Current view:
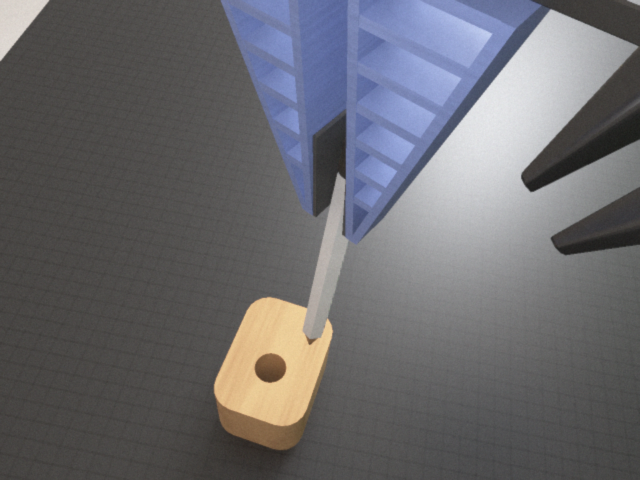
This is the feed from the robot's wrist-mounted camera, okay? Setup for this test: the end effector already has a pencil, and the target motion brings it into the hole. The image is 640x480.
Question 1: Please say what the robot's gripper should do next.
Tilt the pencil's rear end 3.4° to the left and 2.3° nearer to the camera, pivoting on its lower end. Move the pencil 17.3 mm to the left and 5.2 mm nearer to the camera. Then push it straight in.
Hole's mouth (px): (270, 367)
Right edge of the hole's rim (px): (286, 368)
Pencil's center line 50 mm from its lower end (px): (324, 284)
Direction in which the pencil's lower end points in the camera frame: [-0.14, 0.60, 0.79]
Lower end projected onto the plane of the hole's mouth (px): (307, 359)
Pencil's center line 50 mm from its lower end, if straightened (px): (317, 287)
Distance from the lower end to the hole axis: 18.1 mm
